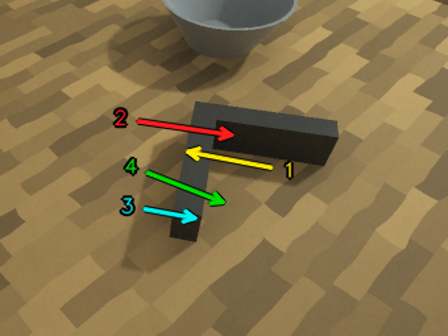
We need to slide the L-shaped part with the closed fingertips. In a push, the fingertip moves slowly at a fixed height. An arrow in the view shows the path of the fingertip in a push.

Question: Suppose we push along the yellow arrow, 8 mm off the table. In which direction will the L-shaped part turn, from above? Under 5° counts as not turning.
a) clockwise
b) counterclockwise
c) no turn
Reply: c
